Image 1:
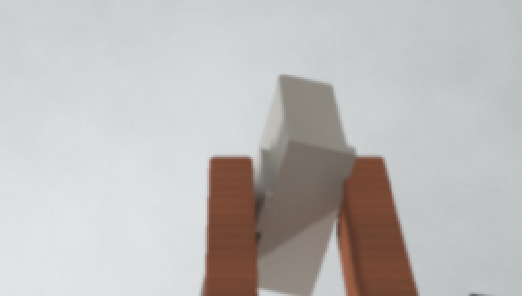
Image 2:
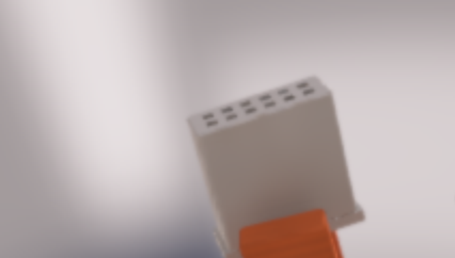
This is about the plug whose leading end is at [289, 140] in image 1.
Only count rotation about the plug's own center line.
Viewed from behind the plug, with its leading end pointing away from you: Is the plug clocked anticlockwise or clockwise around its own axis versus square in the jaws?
clockwise
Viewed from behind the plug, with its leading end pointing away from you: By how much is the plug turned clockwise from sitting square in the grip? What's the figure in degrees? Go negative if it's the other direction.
14
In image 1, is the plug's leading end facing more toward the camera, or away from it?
away
